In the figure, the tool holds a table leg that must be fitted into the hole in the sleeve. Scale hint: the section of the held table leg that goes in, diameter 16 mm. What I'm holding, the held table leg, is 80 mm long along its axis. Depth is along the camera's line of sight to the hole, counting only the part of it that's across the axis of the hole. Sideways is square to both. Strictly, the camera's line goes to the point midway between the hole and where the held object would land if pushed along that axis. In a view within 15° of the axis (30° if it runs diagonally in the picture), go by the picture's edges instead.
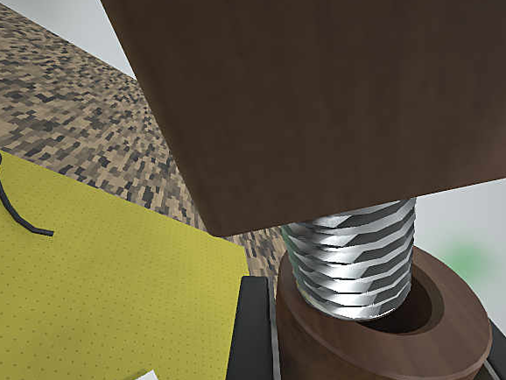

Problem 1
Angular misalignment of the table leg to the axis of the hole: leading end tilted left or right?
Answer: Right
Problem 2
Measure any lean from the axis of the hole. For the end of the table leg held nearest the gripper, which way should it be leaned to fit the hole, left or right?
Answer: right
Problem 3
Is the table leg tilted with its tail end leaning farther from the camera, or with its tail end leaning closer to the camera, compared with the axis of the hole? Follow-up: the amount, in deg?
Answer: Closer, 14.5 degrees
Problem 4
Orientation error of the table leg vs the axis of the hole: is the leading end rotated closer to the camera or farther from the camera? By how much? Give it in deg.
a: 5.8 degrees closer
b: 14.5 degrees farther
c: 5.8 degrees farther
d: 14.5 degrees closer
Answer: b
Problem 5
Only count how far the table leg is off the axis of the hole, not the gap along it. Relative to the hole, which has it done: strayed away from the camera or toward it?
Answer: toward
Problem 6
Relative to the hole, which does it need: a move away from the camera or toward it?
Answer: away
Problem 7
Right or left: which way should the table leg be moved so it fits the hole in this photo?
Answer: right
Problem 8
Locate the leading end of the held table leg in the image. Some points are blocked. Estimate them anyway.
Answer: [349, 273]
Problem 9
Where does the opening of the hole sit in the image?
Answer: [374, 281]
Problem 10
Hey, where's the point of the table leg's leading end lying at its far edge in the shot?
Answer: [358, 238]
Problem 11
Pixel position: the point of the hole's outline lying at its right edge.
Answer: [434, 302]
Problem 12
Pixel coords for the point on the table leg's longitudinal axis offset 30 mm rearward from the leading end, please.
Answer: [324, 55]
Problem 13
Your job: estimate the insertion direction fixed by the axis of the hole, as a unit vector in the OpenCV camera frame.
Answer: [-0.03, 0.89, 0.46]
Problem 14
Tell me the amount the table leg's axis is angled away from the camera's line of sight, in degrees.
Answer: 38.3 degrees
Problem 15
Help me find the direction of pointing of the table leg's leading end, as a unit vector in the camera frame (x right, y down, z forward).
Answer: [0.27, 0.80, 0.54]
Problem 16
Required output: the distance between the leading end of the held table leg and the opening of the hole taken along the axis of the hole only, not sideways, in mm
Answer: 3.3 mm
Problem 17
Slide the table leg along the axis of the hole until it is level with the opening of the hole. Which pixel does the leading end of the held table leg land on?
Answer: [345, 290]
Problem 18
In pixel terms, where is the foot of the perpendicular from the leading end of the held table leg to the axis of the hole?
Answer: [379, 264]
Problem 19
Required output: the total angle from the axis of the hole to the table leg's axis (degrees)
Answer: 18.4 degrees
